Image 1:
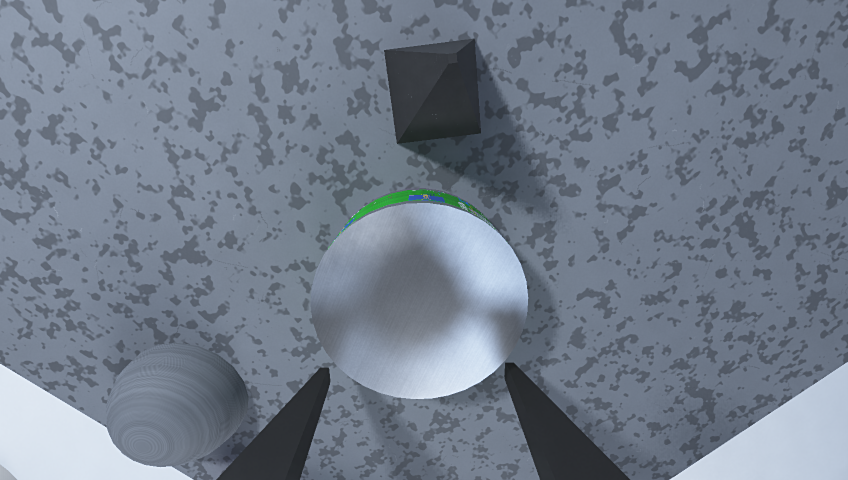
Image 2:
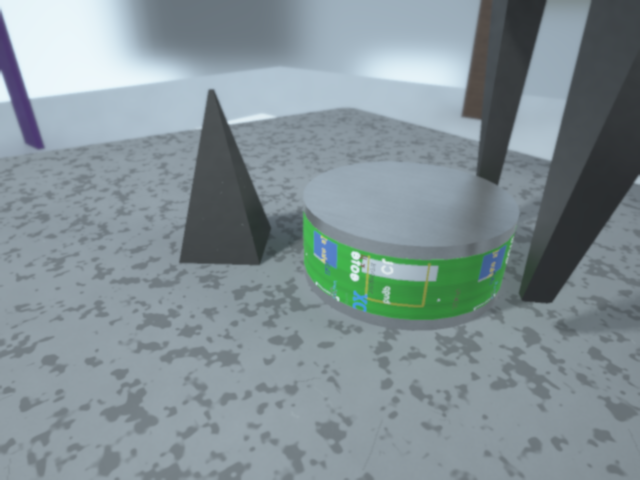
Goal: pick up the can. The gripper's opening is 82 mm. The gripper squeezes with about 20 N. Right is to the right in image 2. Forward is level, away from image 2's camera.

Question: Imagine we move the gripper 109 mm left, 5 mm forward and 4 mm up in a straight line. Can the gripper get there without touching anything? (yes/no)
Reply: no
